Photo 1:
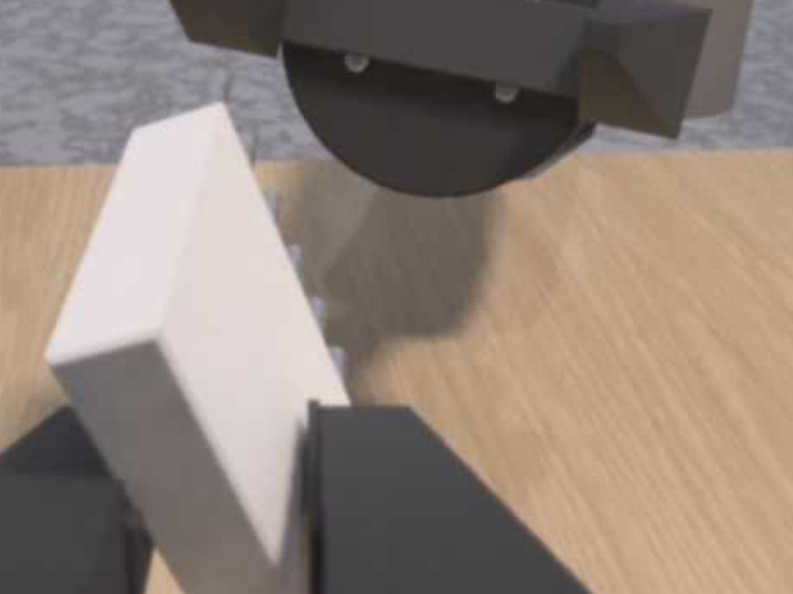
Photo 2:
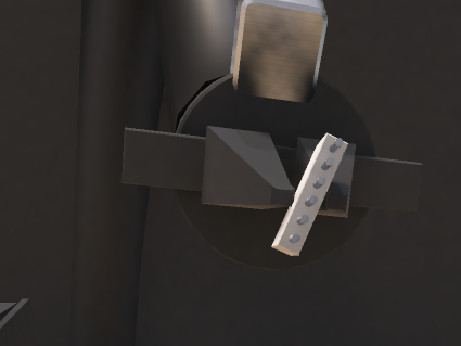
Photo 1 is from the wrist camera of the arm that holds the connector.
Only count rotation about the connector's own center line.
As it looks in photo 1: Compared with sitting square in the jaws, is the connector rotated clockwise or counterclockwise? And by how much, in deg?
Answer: counterclockwise, 20°
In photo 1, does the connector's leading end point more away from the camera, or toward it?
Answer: away
